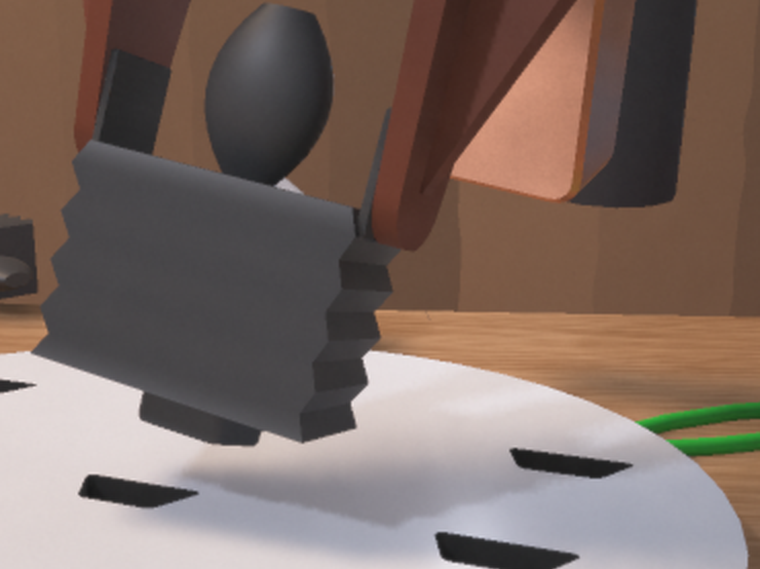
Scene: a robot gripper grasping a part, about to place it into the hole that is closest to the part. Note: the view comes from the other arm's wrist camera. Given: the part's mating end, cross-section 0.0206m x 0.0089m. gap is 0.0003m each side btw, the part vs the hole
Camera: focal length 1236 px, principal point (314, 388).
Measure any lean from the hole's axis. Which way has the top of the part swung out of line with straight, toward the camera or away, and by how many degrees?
Away from the camera, 6°
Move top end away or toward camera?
toward
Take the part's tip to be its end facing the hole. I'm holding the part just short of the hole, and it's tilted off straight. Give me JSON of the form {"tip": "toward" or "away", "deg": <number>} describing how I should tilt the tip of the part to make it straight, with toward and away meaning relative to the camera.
{"tip": "away", "deg": 6}
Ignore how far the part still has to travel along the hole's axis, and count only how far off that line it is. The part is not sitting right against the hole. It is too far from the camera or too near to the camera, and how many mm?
Too near to the camera, by 7 mm.
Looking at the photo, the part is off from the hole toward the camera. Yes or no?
Yes
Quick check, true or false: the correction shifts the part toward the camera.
False
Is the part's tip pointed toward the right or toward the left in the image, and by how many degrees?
Toward the left, 16°
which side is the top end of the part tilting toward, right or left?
right
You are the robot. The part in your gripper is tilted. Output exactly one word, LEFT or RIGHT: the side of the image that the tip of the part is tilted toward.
LEFT
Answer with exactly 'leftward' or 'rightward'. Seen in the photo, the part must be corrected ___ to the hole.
leftward
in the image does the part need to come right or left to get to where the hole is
left
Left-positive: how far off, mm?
-9 mm
